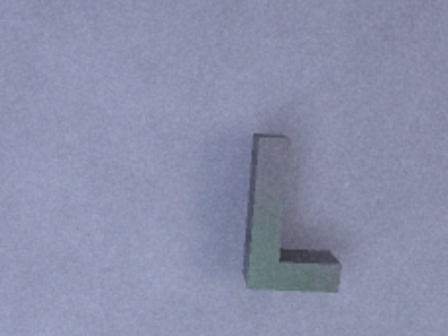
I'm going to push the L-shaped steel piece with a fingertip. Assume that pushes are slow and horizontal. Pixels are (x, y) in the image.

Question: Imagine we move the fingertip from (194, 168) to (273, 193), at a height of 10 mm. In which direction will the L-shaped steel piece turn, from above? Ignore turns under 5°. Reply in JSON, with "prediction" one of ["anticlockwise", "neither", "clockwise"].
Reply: {"prediction": "clockwise"}
